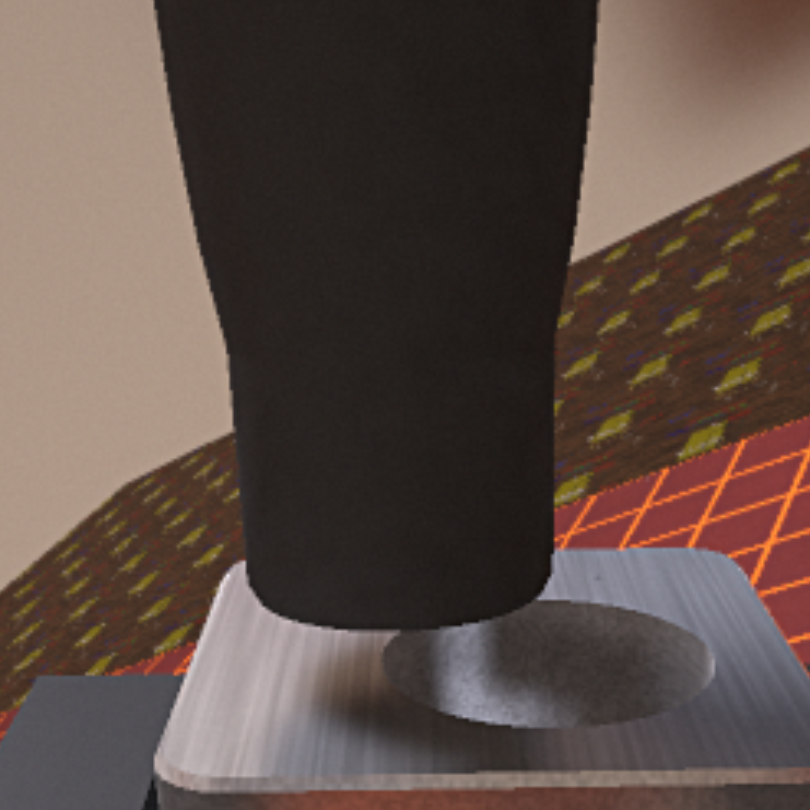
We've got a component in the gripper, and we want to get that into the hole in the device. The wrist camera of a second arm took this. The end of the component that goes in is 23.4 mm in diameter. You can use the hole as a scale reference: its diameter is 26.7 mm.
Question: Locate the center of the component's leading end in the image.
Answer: [400, 584]

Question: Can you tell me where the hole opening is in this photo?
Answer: [546, 657]

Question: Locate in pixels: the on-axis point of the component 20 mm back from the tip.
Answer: [390, 311]

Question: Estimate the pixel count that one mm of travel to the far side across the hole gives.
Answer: 4.8

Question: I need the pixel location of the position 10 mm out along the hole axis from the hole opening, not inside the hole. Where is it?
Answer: [550, 536]

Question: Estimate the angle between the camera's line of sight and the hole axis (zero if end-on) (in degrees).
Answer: 67.6

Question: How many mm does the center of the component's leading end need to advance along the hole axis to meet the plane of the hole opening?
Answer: 6.9 mm

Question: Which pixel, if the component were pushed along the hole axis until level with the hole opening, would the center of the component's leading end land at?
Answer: [402, 667]

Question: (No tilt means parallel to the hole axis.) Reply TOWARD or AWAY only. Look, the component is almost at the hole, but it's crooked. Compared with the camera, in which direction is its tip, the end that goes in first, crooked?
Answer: TOWARD

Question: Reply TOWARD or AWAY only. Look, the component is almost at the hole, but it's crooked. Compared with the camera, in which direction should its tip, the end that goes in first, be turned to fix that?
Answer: AWAY

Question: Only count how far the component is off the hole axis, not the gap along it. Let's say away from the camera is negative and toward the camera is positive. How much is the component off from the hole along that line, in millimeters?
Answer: +2.1 mm

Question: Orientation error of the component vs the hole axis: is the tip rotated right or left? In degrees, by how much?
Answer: 0.9° right

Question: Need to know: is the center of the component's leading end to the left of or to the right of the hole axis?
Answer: left

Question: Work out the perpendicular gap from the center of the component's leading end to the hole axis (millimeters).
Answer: 11.7
